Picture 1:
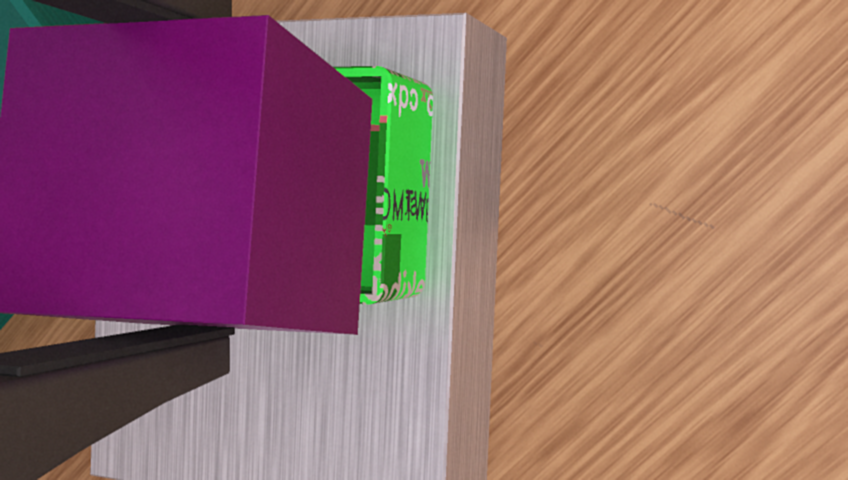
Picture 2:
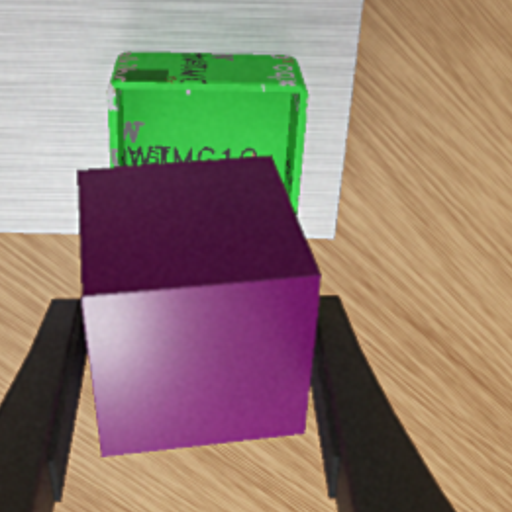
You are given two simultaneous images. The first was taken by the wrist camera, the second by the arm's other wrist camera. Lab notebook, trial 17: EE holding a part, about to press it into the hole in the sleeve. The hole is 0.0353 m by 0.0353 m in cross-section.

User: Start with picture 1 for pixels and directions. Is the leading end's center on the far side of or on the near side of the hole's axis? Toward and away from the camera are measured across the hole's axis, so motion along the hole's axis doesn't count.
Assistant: near side
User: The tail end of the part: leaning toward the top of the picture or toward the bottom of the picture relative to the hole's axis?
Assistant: up
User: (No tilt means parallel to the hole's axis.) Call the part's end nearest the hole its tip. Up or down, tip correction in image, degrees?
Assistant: Up 8°
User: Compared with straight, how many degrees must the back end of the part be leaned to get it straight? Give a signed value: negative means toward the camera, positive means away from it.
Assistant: +6°
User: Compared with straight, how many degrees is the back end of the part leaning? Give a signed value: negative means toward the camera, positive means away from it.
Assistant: -6°
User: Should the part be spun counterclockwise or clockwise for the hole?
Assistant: Clockwise
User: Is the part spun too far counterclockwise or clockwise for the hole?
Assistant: Counterclockwise
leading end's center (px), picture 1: (257, 213)
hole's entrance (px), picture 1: (282, 182)
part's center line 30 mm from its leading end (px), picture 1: (146, 176)
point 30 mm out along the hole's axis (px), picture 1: (170, 172)
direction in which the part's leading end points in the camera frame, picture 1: [0.28, 0.13, 0.95]
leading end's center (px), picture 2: (177, 241)
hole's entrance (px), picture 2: (206, 174)
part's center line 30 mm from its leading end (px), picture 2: (199, 348)
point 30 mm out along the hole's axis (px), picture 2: (206, 248)
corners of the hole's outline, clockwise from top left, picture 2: (115, 88), (300, 92), (286, 251), (121, 248)
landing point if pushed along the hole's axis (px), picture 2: (179, 200)
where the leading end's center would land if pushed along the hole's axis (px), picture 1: (312, 215)
